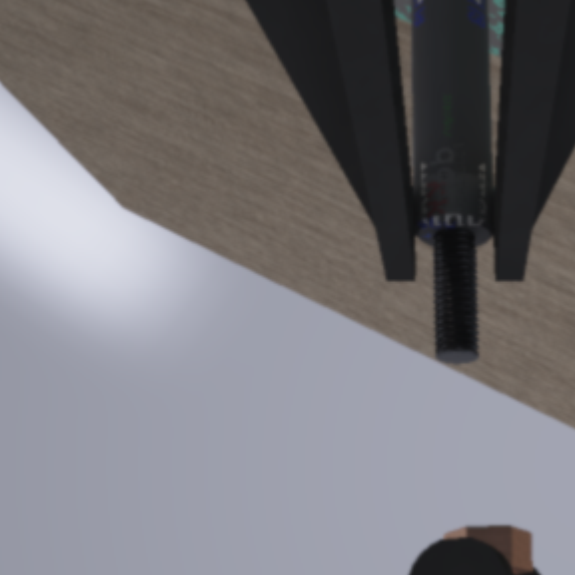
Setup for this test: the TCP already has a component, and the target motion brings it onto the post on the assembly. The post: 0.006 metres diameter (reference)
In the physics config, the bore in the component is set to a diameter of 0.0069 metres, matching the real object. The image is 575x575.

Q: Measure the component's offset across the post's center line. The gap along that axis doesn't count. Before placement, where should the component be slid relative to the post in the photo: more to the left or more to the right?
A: It should be slid more to the left.
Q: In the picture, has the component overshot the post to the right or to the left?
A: It has overshot to the right.
